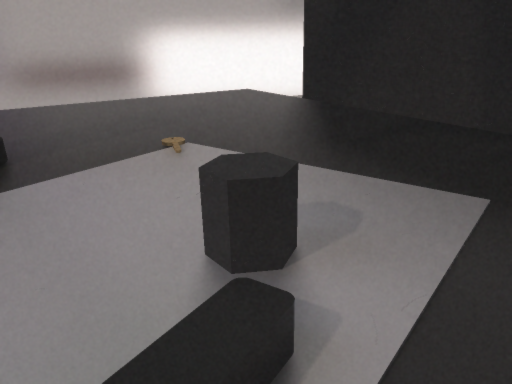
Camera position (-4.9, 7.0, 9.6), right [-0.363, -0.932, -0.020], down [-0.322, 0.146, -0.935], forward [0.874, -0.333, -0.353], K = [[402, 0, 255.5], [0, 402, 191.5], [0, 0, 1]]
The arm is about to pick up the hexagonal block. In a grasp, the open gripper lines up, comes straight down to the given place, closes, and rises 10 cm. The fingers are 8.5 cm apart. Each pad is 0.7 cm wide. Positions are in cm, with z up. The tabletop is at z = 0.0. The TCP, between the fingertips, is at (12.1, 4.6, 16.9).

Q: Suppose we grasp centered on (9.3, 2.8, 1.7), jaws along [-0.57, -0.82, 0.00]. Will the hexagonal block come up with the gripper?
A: No.
